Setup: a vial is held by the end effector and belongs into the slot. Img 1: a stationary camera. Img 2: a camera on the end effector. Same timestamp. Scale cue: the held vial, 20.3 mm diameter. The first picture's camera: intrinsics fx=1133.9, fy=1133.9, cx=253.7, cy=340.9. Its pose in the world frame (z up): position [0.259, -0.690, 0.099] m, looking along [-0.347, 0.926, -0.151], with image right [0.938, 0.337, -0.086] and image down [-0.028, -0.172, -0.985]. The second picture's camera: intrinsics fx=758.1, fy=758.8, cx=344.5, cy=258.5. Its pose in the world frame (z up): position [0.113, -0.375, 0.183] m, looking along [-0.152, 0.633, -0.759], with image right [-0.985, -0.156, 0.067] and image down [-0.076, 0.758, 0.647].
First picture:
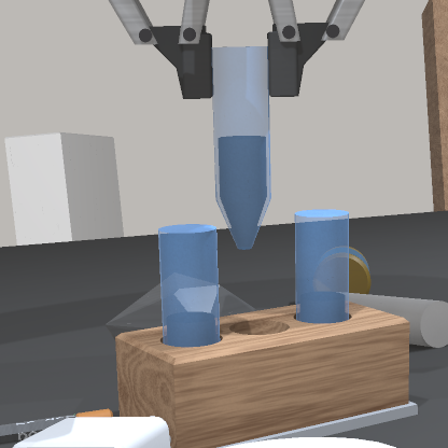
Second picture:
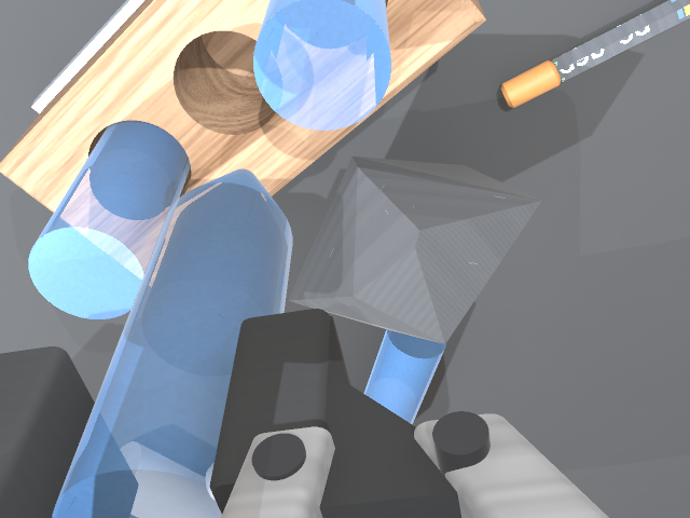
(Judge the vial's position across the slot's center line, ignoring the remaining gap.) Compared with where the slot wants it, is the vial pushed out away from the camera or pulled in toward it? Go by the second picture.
Pushed out
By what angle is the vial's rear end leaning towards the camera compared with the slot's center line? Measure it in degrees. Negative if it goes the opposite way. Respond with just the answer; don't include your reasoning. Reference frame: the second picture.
0.0
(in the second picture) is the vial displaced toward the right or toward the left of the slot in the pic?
toward the right
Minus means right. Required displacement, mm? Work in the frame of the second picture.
7.9 mm
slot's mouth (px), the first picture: [259, 327]
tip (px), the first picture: [244, 248]
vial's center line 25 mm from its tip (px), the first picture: [243, 180]
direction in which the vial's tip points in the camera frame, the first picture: [0.02, 0.97, 0.25]
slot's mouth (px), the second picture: [228, 84]
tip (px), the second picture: [243, 181]
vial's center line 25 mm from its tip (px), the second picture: [222, 263]
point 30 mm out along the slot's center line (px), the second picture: [203, 153]
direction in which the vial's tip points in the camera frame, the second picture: [0.01, -0.58, 0.82]
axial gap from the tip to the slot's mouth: 28.4 mm
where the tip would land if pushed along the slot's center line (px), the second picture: [259, 114]
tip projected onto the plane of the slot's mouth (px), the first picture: [246, 322]
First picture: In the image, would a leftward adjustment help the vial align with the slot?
No
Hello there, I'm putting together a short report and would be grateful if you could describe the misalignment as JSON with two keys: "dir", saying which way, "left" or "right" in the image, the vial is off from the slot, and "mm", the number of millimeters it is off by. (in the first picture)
{"dir": "left", "mm": 4.7}
